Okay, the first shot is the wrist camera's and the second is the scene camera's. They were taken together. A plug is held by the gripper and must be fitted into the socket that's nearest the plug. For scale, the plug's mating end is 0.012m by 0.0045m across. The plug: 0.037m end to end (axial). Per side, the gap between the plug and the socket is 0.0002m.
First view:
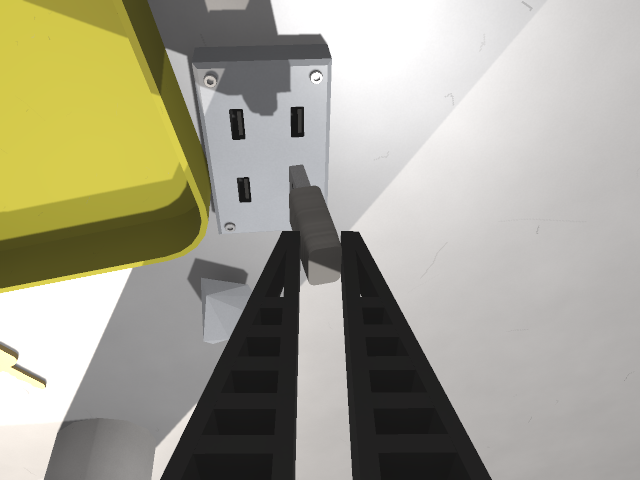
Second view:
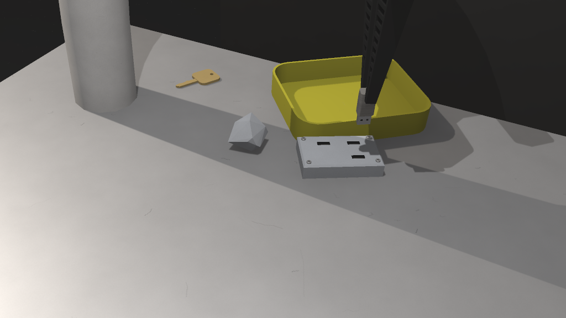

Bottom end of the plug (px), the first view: x=296, y=180
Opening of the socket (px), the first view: x=297, y=122
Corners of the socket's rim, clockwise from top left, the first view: x=290, y=106, x=304, y=106, x=304, y=137, x=291, y=137
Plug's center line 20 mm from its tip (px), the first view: x=310, y=222
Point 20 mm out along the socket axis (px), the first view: x=301, y=151
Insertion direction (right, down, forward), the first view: [-0.11, -0.66, 0.74]
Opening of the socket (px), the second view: x=358, y=156
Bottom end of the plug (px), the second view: x=363, y=122
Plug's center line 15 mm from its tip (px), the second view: x=365, y=110
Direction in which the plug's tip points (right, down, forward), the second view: [-0.01, 0.69, 0.72]
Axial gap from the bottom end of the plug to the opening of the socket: 36 mm
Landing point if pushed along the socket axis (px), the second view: x=357, y=154
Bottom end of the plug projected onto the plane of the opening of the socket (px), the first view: x=288, y=122

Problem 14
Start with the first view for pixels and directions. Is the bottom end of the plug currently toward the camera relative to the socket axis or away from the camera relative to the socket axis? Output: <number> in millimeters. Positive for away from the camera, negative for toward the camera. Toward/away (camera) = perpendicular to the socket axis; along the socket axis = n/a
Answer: 0

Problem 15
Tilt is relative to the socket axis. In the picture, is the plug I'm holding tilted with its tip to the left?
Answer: Yes

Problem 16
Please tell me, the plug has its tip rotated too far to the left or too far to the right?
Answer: Too far to the left.

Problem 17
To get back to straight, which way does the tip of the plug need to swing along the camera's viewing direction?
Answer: Away from the camera

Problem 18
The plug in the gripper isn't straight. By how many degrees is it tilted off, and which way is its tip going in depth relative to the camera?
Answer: 4°, tip toward the camera

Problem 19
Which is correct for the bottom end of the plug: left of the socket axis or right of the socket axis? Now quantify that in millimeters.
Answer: 3 mm left

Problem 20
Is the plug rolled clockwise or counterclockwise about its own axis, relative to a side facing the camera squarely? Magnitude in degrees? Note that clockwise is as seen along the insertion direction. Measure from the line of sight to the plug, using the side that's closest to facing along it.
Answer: 14° clockwise
